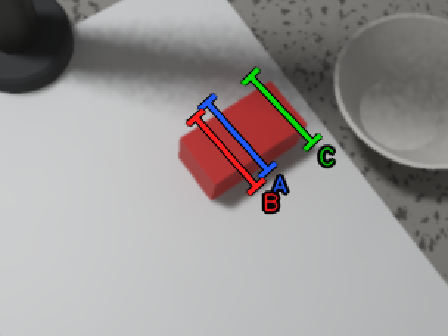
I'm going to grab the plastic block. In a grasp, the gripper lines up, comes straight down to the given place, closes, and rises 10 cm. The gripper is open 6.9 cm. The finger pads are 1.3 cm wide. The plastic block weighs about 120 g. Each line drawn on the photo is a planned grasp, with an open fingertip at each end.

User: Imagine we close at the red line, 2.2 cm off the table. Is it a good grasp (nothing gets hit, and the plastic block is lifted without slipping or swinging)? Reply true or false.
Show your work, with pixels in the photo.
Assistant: Open fingertips: (195, 117) and (256, 186)
Way in: clear.
The fingers overlap it by 1.6 cm from their tips.
Width at the pads: 4.3 cm
Once gripped, the pads press on it head-on.
Weight: about 120 g
Center of mass: (240, 141), 1.5 cm horizontally from the middle of where it's gripped
The pads can hold that.
Answer: true
